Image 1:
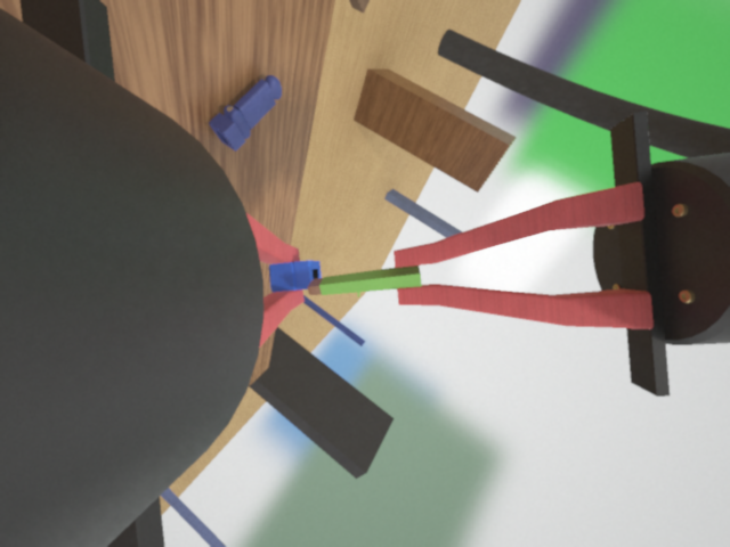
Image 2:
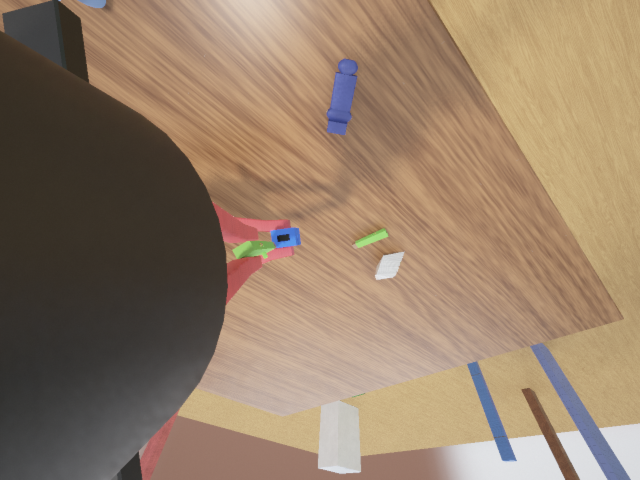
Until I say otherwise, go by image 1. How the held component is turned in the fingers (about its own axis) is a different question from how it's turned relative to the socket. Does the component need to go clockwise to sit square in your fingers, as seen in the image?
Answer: Yes

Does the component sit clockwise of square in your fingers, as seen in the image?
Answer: No

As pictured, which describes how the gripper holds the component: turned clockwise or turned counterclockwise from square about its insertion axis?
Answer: It's held turned counterclockwise from square.

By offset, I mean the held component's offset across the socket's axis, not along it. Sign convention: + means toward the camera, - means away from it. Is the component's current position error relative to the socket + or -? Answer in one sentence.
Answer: The error is +.

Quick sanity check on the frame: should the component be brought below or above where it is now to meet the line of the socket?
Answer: Above

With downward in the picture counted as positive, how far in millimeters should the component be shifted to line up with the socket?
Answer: -7.1 mm

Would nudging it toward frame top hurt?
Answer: No

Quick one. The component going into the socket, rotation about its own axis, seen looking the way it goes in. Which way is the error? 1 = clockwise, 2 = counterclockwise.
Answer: 2

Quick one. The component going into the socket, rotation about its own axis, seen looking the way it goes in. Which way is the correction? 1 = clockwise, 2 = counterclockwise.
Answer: 1

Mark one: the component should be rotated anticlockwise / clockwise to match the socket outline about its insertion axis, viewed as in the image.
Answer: clockwise
